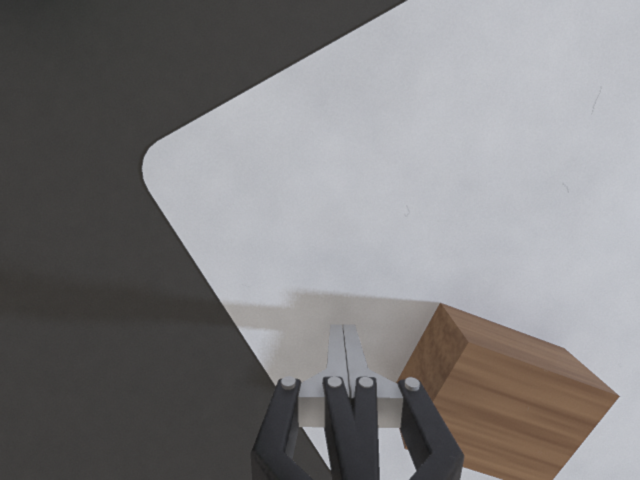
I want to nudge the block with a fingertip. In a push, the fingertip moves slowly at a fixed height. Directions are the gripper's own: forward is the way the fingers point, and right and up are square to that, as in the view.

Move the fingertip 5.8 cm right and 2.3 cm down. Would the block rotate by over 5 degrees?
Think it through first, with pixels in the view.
The push goes from (342, 336) to (465, 380).
In the view, it goes mostly right.
The center of mass is at (490, 394). Projected to the push's height, it's at (484, 386).
The push's line passes through the center of mass.
Pushing right, through the center of mass, slides it with almost no turn.
Answer: No.
